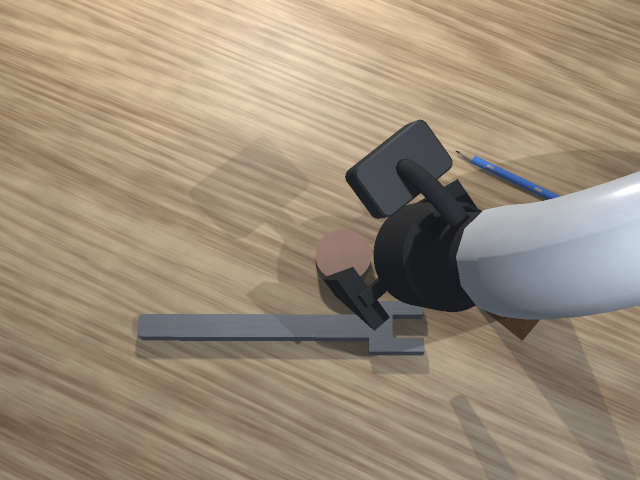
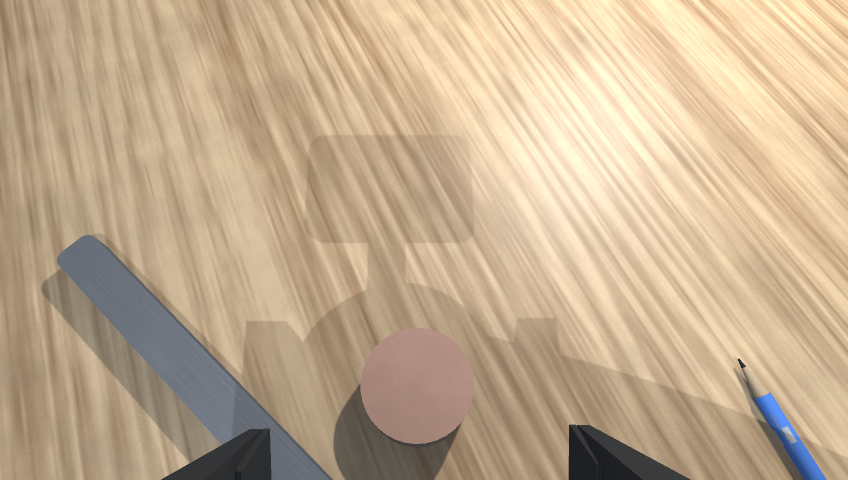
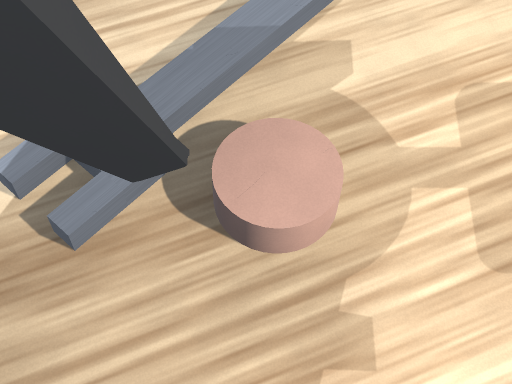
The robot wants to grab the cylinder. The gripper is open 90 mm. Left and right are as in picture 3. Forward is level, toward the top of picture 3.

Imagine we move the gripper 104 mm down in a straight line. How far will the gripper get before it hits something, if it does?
About 80 mm
